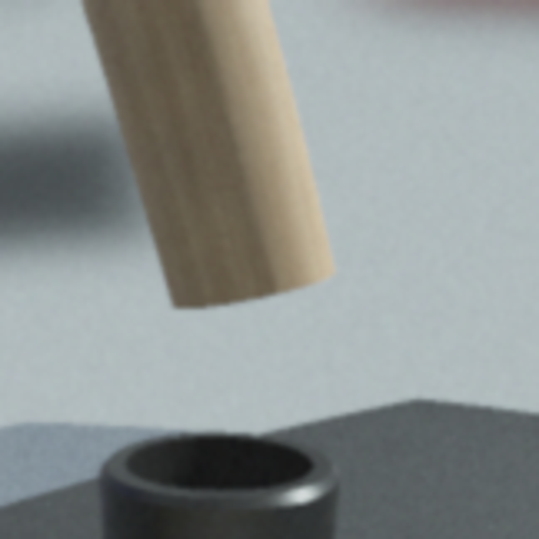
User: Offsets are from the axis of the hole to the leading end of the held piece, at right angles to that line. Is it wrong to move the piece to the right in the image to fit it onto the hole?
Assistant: Yes
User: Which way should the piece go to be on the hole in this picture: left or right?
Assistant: left
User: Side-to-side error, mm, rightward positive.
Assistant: 1.5 mm
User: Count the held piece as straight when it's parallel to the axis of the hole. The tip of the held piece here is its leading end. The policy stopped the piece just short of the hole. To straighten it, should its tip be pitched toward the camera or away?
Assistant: Its tip should be pitched toward the camera.
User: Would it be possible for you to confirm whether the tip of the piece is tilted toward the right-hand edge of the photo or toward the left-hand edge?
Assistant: It is tilted toward the right-hand edge.
